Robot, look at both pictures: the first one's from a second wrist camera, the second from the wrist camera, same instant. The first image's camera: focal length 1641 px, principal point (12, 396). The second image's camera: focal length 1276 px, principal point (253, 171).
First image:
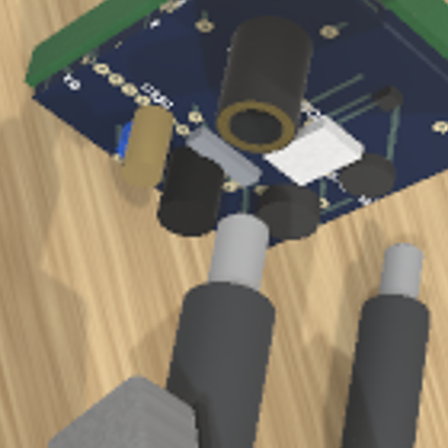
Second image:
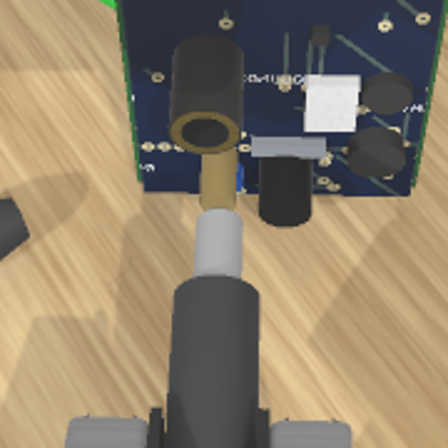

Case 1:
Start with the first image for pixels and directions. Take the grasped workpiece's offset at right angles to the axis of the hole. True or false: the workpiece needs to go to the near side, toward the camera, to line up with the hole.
True
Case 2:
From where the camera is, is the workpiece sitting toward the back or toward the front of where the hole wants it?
back
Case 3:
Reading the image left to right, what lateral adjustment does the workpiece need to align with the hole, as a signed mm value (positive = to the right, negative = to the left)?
-0.8 mm
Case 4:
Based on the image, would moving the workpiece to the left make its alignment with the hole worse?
No
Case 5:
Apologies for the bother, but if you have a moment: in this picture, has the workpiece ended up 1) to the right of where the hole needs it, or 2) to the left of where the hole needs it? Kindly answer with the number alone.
1
